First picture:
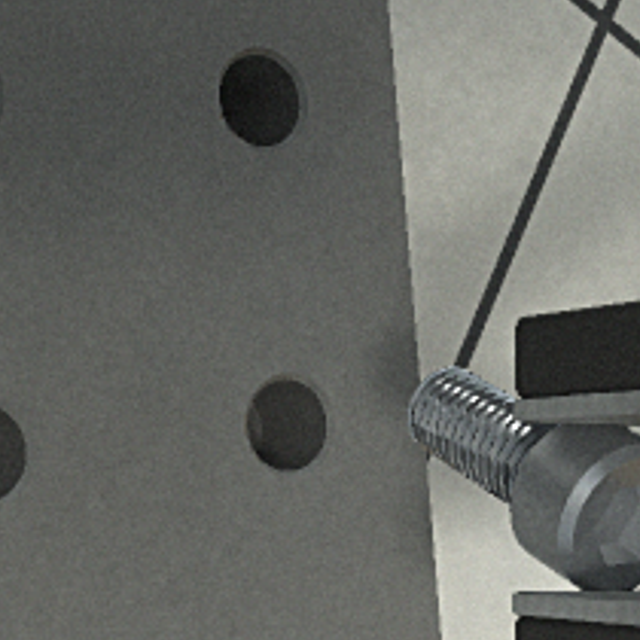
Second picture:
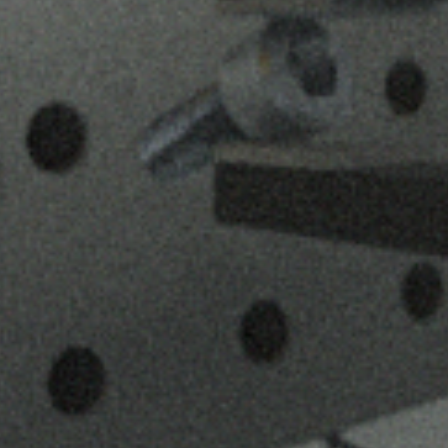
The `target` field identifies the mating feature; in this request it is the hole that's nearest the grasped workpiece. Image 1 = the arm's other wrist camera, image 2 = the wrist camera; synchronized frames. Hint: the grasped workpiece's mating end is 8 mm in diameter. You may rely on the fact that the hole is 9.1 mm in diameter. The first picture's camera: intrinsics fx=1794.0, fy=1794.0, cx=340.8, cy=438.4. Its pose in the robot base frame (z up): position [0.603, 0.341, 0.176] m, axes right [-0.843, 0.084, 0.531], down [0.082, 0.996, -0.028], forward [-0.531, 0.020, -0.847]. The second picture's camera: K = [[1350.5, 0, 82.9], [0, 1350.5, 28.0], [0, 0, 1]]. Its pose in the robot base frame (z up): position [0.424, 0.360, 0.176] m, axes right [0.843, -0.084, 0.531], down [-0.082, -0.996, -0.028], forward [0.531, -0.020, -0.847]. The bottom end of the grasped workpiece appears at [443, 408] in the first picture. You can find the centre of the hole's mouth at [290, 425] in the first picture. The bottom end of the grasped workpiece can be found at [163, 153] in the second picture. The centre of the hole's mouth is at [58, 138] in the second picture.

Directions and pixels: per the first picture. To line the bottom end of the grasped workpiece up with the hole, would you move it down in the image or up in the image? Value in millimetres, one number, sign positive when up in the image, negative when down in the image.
-0.6
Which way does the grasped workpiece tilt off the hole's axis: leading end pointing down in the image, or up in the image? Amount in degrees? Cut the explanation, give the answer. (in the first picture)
21° up
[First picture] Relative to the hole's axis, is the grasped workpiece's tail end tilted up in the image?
no
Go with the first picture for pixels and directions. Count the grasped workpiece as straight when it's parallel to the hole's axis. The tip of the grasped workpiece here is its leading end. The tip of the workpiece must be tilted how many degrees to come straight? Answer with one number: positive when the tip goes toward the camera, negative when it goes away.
+3°
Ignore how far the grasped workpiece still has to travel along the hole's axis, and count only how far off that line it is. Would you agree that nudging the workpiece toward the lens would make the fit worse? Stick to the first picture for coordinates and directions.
No
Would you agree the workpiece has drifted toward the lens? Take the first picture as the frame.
No
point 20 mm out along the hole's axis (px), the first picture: [404, 417]
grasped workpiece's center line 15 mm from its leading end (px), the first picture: [542, 469]
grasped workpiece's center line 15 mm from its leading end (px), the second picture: [242, 108]
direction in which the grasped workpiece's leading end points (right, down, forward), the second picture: [-0.51, 0.39, 0.77]
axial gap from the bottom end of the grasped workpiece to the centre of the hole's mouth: 24.8 mm
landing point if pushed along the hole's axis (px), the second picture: [53, 143]
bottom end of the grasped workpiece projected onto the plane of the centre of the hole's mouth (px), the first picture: [297, 418]
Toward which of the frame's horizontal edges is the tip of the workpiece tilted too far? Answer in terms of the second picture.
Toward the bottom edge
